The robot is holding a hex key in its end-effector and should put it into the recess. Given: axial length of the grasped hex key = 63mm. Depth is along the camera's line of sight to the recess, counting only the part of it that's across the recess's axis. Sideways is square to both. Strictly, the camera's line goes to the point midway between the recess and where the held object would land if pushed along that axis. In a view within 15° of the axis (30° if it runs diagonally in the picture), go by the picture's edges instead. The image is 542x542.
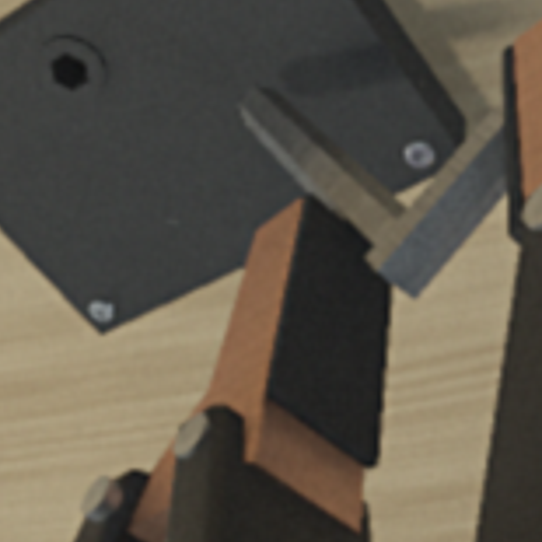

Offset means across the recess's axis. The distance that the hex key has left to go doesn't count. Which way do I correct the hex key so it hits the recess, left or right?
left
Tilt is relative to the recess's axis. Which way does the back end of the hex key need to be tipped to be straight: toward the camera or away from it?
The back end needs to be tipped away from the camera.
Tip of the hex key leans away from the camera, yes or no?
Yes
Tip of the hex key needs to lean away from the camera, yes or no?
No
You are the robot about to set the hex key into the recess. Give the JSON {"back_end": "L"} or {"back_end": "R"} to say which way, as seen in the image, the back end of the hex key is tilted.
{"back_end": "R"}
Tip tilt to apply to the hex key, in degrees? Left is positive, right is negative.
-15°
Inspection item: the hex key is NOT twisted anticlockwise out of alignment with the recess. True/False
False
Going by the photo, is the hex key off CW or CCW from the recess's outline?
It's off 10° CCW.
